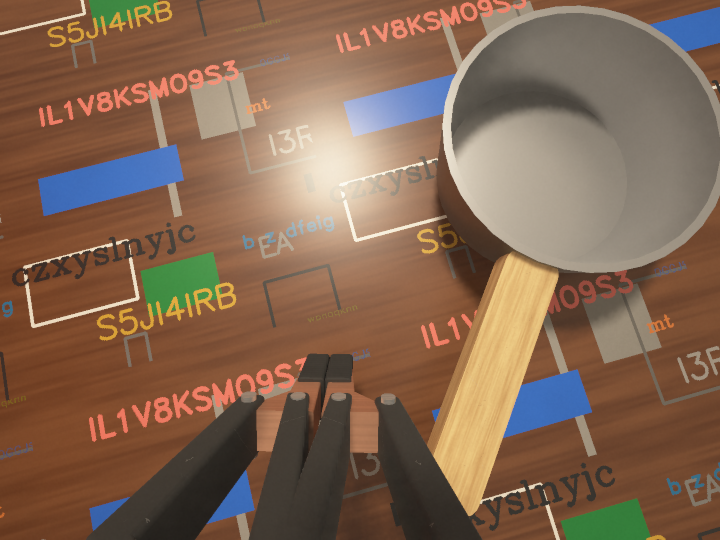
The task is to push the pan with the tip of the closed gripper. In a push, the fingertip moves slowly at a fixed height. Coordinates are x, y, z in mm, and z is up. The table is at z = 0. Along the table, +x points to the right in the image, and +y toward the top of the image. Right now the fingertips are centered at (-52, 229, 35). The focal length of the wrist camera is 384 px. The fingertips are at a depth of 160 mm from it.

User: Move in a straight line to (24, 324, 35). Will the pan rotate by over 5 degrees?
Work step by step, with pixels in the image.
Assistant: The push goes from (330, 372) to (499, 155).
In the image, it goes mostly up.
The center of mass is at (544, 176). Projected to the push's height, it's at (561, 163).
The push's line passes left of the center of mass.
Pushing up, left of the center of mass, turns it clockwise.
Answer: Yes.
